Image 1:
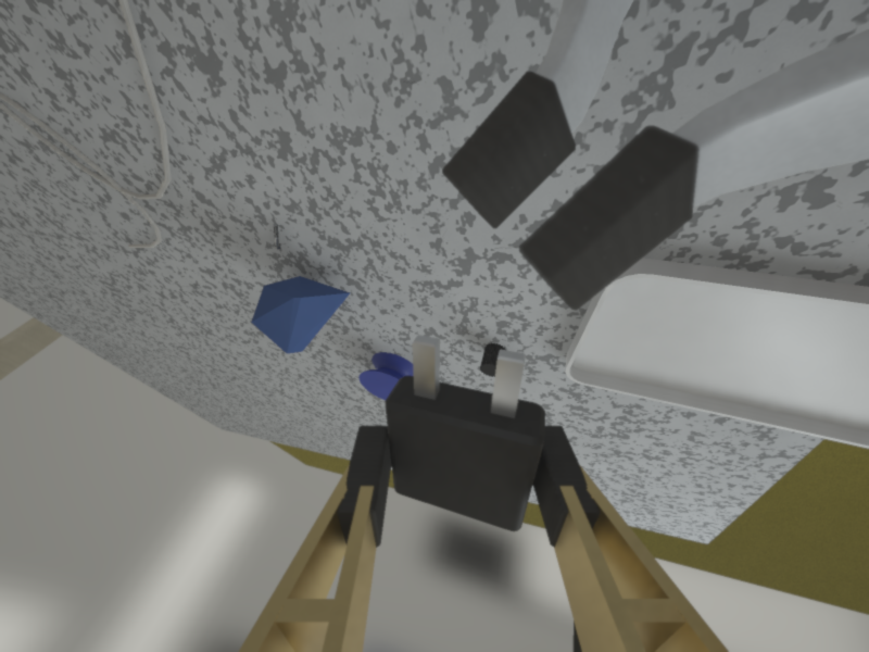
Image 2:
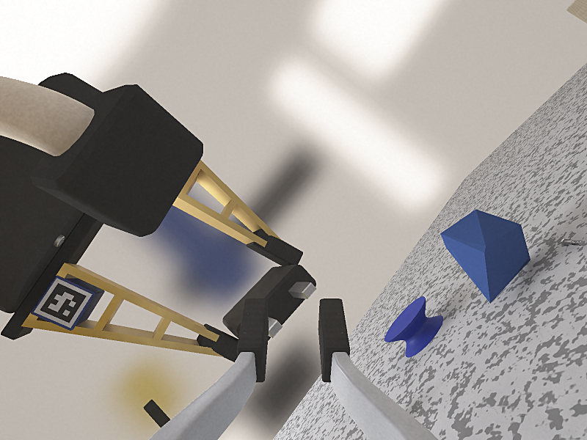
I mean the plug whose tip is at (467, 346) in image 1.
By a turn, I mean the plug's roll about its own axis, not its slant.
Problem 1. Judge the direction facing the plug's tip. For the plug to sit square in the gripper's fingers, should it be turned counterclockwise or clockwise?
Counterclockwise

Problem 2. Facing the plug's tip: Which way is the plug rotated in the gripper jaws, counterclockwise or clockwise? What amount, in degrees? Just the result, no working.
Clockwise, 18.2 degrees

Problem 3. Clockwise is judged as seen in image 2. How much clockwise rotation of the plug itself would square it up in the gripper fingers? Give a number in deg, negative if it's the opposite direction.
-18.2
